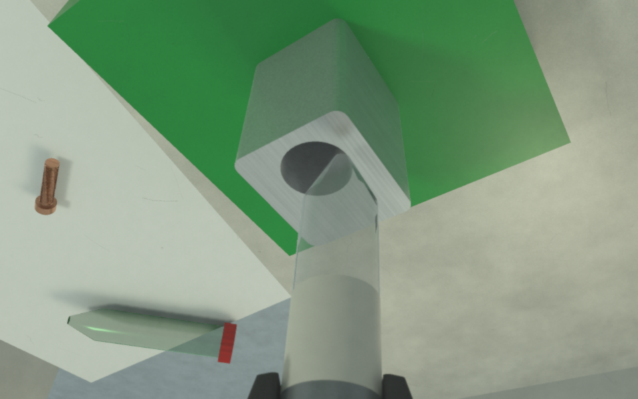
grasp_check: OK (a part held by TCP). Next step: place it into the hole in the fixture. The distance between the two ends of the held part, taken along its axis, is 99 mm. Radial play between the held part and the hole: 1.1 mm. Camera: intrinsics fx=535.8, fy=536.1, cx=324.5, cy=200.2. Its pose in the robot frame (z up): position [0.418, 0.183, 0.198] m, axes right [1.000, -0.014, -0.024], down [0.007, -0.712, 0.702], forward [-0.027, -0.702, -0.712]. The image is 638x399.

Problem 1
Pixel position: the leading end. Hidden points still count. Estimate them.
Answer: (341, 160)
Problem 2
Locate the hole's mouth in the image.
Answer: (316, 169)
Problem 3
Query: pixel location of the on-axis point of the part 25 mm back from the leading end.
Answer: (339, 223)
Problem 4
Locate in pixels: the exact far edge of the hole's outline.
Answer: (316, 195)
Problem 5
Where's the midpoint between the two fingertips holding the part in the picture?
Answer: (330, 384)
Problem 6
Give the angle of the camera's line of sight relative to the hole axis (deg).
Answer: 41°
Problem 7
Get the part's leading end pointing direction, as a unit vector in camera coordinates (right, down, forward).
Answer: [0.05, -0.73, 0.68]
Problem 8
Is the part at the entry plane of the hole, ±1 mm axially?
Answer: no
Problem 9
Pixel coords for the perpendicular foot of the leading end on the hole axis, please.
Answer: (315, 184)
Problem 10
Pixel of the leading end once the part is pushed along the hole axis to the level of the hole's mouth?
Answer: (341, 145)
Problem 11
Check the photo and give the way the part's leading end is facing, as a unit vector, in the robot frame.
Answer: [0.03, 0.04, -1.00]
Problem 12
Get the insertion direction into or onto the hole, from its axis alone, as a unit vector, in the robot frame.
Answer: [0.00, 0.00, -1.00]
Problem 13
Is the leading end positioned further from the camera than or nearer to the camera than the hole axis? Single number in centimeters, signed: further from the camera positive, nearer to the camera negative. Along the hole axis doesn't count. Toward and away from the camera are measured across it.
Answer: -1.04
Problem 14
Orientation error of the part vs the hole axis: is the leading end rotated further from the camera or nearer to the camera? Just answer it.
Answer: nearer
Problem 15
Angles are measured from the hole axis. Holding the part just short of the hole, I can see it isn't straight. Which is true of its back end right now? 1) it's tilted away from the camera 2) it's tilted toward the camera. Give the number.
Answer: 1
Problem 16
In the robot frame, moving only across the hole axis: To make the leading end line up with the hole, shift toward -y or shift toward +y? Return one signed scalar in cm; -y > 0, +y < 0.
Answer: 1.02
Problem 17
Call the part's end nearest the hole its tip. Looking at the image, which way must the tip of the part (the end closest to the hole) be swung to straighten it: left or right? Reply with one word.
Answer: left
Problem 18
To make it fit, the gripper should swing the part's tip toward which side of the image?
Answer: Left
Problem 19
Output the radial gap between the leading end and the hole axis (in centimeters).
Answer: 1.30 cm
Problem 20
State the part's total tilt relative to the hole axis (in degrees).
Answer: 3°
